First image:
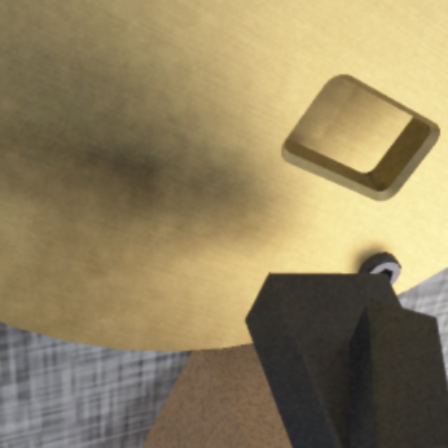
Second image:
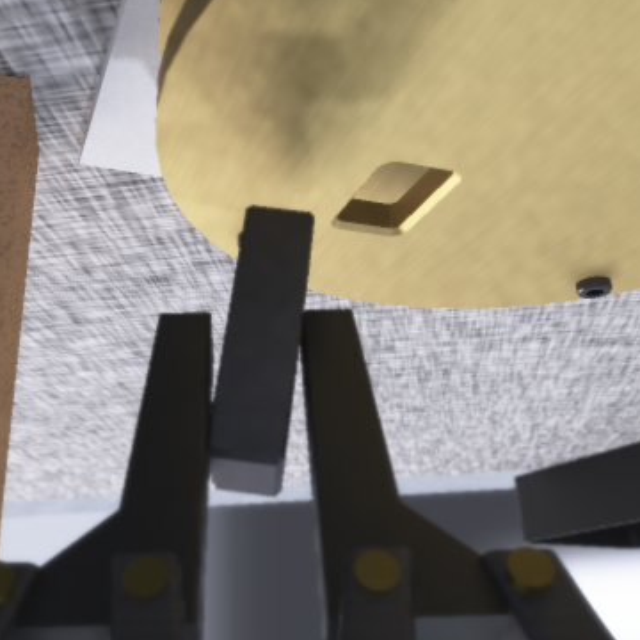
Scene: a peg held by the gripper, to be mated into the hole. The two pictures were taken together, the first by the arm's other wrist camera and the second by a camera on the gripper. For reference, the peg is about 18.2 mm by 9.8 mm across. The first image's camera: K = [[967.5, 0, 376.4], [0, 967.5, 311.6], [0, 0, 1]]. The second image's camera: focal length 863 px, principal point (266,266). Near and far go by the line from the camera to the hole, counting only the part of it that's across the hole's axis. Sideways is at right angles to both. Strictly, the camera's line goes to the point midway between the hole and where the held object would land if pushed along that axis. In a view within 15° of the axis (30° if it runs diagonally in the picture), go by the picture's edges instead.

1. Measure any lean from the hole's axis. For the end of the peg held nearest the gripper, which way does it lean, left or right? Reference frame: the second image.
left
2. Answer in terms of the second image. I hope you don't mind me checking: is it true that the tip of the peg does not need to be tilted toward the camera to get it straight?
No
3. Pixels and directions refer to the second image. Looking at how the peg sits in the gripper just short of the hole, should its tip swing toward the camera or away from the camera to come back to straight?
Its tip should swing 3.9° toward the camera.
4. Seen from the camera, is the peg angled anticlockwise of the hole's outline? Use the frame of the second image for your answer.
Yes
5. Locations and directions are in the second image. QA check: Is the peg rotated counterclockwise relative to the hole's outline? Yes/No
Yes
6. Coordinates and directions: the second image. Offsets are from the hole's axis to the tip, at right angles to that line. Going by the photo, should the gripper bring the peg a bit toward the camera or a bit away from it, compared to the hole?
A bit away from the camera, 7 mm.
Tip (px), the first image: (314,292)
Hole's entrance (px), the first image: (364,142)
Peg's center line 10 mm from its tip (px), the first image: (339,350)
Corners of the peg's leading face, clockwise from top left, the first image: (269,271), (379,272), (355,311), (248,313)
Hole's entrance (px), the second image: (393,201)
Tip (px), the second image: (280,237)
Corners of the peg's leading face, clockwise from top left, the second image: (252,204), (310,210), (305,266), (253,260)
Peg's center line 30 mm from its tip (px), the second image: (251,430)
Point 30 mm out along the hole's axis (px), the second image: (411,382)
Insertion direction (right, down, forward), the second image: [-0.02, -0.90, 0.43]
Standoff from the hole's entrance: 9 mm
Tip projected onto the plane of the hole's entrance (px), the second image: (278,187)
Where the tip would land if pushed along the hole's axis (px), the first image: (288,253)
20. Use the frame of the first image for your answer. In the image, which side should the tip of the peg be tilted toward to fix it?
Left
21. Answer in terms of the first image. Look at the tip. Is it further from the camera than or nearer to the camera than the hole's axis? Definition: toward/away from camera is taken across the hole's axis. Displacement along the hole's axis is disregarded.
Further
